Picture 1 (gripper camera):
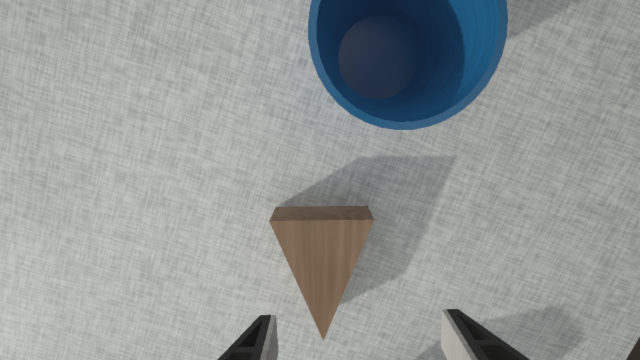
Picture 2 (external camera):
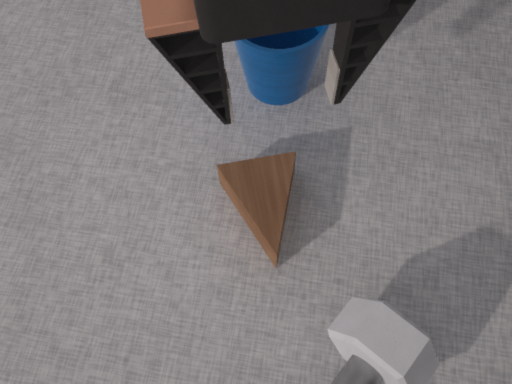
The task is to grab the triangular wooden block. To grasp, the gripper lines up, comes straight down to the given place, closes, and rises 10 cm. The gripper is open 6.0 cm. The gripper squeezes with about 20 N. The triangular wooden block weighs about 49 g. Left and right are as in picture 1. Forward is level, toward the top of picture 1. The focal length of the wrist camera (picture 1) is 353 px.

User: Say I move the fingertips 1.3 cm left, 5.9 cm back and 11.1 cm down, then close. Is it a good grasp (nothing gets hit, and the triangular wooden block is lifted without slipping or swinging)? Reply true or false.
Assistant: true

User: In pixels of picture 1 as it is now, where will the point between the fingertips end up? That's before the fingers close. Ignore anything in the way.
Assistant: [323, 310]

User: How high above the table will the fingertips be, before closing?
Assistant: 0.7 cm

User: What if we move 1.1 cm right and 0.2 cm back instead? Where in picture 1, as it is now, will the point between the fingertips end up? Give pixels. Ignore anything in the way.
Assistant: [389, 335]

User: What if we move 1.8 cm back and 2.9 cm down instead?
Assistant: [351, 326]

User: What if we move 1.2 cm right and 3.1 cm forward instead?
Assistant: [393, 249]

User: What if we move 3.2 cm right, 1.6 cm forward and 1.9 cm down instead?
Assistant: [433, 266]

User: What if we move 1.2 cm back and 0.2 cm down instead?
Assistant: [357, 355]

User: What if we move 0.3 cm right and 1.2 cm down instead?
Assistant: [364, 311]
